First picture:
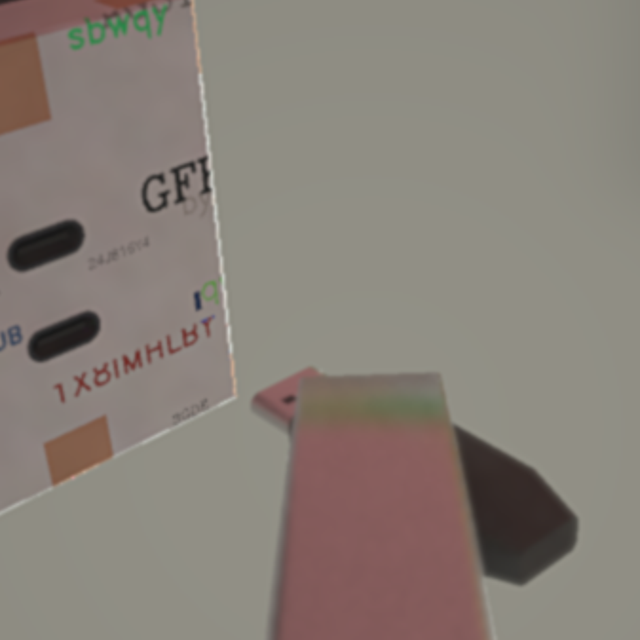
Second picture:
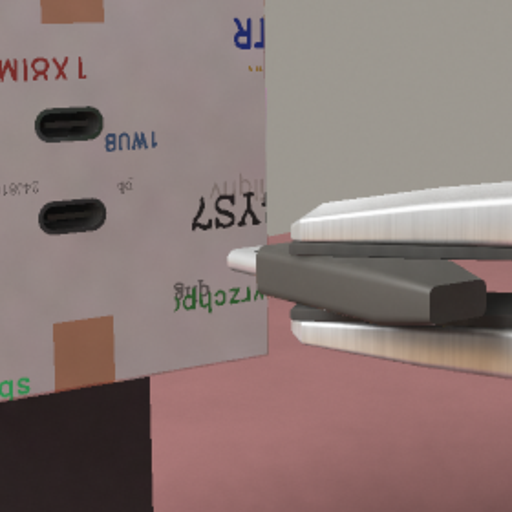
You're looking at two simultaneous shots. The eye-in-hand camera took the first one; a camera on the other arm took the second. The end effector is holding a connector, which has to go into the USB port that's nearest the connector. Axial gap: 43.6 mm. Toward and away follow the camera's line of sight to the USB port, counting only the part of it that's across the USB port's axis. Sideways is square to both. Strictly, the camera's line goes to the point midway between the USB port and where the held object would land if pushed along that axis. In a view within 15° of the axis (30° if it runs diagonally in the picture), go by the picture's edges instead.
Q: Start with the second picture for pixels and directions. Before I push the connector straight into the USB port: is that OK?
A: Yes. It's lined up and straight, so slide it straight in.
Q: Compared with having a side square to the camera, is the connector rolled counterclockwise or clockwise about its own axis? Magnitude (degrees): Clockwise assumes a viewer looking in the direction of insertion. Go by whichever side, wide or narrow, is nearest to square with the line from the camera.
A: 16° counterclockwise
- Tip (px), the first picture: [282, 389]
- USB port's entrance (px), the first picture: [46, 245]
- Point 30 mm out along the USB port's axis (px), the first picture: [197, 337]
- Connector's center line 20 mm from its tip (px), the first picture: [431, 479]
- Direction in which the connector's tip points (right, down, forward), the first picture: [-0.68, -0.41, 0.61]
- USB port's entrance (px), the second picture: [72, 216]
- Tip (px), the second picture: [256, 257]
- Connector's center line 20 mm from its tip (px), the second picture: [369, 282]
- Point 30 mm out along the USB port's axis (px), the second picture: [191, 242]
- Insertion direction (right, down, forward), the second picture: [-0.57, -0.14, 0.81]
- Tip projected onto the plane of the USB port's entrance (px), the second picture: [72, 216]
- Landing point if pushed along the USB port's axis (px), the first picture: [47, 245]
